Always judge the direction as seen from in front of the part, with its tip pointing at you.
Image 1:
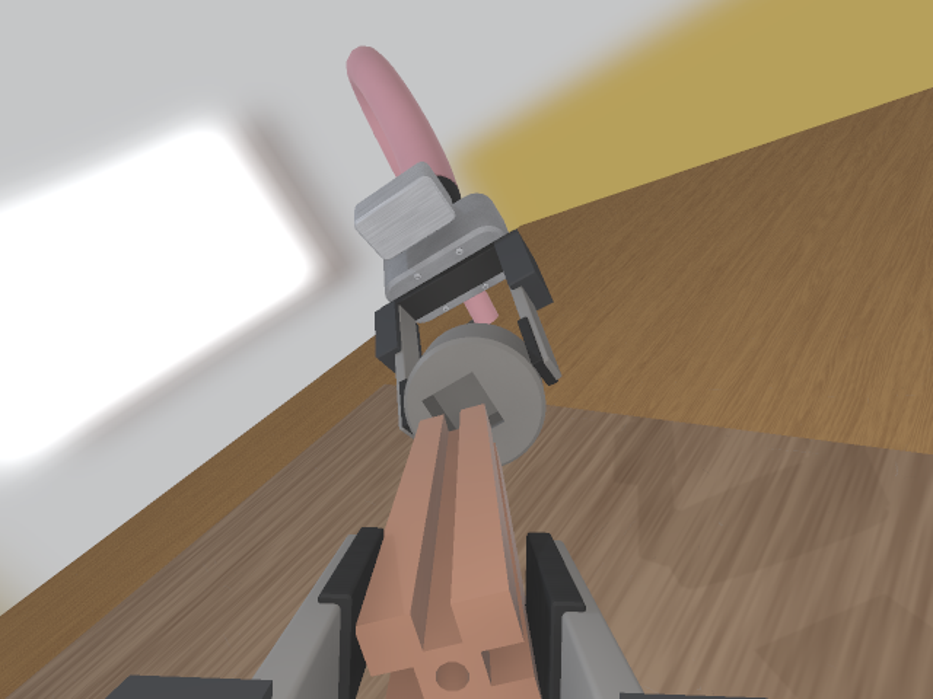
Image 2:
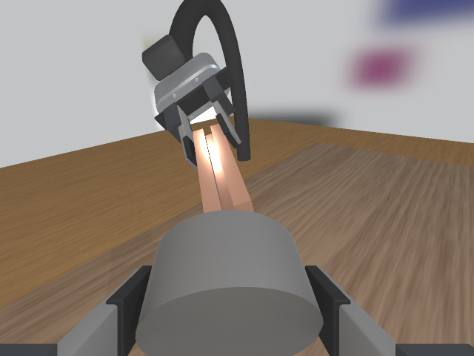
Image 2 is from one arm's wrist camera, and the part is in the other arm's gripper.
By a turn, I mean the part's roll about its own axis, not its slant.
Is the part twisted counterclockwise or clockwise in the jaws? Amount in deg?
Clockwise, 17°
